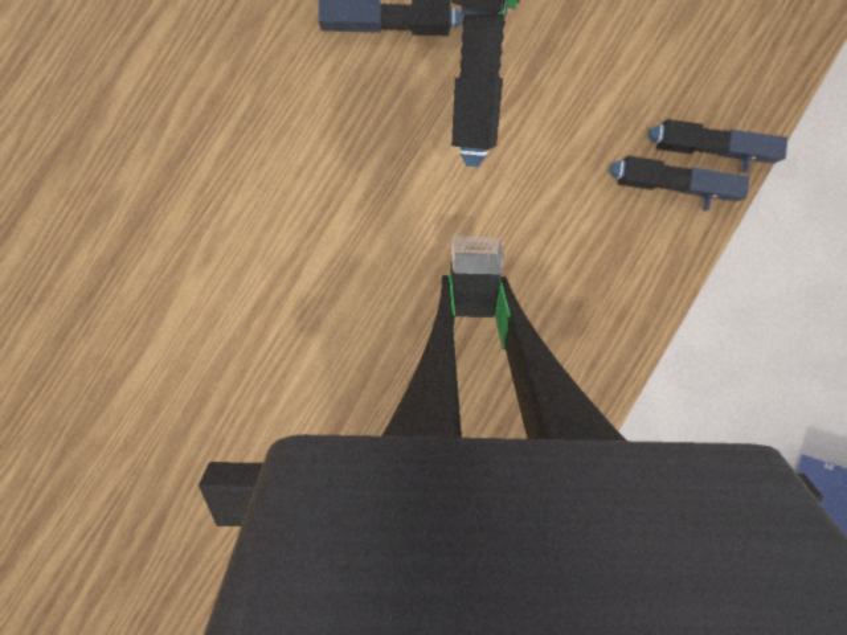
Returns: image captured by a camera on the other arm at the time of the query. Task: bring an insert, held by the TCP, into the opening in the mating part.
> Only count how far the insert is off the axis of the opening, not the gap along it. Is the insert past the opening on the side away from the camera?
No
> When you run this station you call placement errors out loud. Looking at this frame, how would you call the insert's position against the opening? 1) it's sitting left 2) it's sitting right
1
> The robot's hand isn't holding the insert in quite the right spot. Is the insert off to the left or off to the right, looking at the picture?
It's off to the left.
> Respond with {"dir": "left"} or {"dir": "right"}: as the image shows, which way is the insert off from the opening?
{"dir": "left"}
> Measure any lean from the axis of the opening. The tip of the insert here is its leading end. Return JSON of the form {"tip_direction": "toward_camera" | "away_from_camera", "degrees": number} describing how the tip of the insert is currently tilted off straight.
{"tip_direction": "toward_camera", "degrees": 9}
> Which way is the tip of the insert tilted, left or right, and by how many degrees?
Right, 2 degrees
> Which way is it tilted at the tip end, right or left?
right
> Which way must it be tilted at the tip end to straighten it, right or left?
left
